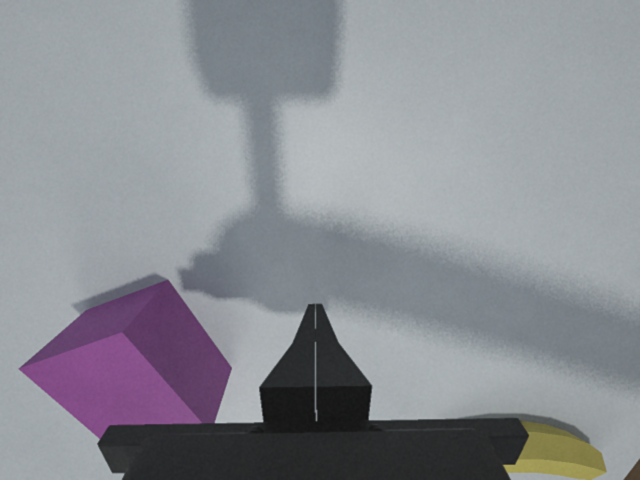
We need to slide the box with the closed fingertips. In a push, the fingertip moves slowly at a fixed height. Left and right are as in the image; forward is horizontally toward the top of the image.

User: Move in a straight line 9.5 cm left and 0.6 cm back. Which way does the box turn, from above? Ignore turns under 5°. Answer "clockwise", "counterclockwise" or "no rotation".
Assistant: counterclockwise
